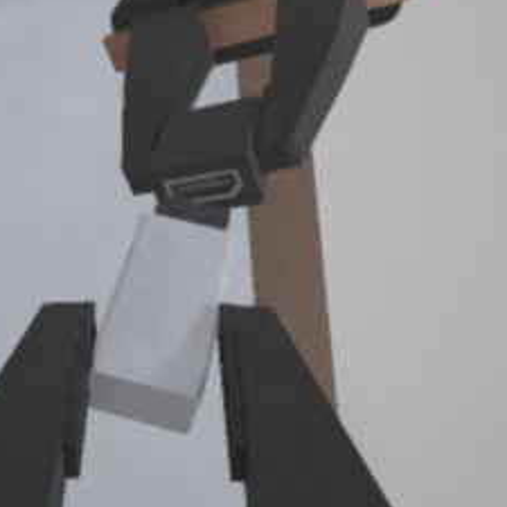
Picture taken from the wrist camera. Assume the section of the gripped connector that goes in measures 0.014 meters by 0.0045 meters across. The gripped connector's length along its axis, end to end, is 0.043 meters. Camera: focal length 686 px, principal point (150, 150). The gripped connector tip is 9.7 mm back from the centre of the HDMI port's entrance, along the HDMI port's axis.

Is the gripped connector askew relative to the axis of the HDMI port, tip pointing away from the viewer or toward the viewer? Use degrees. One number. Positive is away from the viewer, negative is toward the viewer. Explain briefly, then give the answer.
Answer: If it were straight, the gripped connector would be seen about 40° from end-on
It's seen about 41° from end-on
Its tail end leans 41 - 40 = 1° away from the viewer, so its tip points toward the viewer
=> -1
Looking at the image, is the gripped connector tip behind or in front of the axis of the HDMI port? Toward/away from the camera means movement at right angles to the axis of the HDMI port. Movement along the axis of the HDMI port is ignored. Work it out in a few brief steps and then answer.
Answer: Tip at (194, 210), HDMI port at (203, 188)
Gap along the axis ≈ 9.7 mm
Pushed straight in, it lands at (202, 180)
Its miss has a component of 6.6 px toward the viewer
Scale that way ≈ 3.88 px/mm
Offset = 6.6 / 3.88 = 1.7 mm
=> In front
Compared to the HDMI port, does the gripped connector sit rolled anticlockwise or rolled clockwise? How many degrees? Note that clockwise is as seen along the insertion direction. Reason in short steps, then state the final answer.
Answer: Across its tip, its midline runs from (159, 201) to (229, 218)
Matched to the HDMI port, that would run from (161, 215) to (228, 205)
So it's rolled about 27° clockwise
=> 27 degrees clockwise
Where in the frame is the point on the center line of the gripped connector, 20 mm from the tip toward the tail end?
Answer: (173, 285)
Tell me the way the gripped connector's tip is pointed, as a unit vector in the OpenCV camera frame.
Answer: [0.23, -0.57, 0.79]
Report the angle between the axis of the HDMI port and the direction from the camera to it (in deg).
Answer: 38
